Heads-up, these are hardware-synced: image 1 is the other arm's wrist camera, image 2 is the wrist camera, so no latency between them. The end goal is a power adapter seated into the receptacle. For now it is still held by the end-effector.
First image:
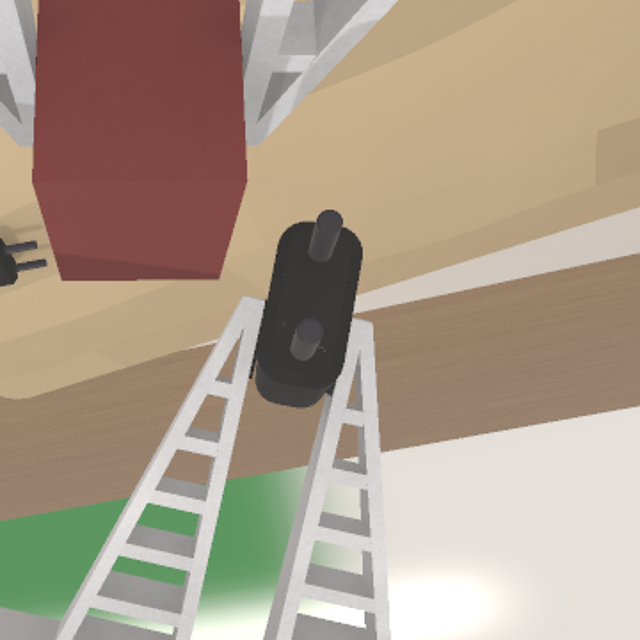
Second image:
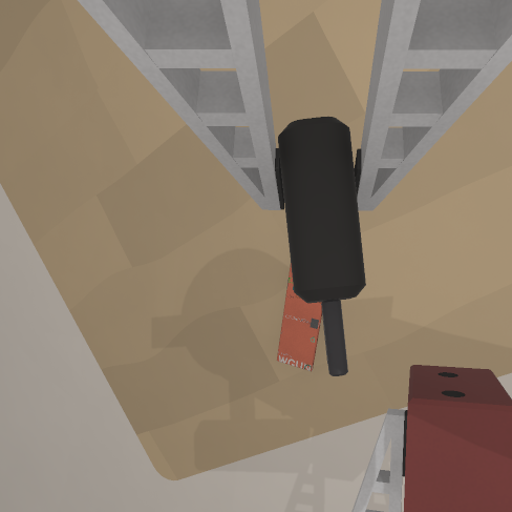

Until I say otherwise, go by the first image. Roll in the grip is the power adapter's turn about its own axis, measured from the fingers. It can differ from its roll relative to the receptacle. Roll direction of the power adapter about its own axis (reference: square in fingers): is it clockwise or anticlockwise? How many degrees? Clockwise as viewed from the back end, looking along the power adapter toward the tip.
0°
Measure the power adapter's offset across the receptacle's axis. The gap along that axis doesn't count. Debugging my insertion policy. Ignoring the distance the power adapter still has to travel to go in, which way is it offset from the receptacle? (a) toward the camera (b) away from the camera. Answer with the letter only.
a
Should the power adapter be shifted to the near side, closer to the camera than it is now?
No
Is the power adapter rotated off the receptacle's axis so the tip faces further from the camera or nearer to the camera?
nearer
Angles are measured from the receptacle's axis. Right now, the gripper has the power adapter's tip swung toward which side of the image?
Left
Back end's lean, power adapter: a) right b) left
a
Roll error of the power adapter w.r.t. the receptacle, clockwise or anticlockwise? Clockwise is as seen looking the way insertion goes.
anticlockwise
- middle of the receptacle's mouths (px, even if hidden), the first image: (149, 185)
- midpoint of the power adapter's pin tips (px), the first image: (320, 275)
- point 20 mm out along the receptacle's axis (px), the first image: (148, 235)
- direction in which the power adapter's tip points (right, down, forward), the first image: [-0.14, -0.17, -0.98]
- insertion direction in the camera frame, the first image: [0.00, -0.25, -0.97]
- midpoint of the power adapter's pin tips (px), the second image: (337, 369)
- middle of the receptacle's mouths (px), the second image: (450, 383)
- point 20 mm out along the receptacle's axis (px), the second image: (454, 308)
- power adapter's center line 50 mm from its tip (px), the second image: (316, 167)
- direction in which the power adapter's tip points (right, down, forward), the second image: [0.10, 0.99, 0.01]
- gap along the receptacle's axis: 5.2 mm
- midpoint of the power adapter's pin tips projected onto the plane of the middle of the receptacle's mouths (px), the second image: (336, 389)
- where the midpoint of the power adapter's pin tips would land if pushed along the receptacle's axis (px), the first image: (327, 263)
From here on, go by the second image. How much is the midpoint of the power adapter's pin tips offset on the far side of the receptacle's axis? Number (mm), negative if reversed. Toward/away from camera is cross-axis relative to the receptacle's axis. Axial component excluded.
-12.6
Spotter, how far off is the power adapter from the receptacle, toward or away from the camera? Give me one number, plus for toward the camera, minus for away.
+12.6 mm
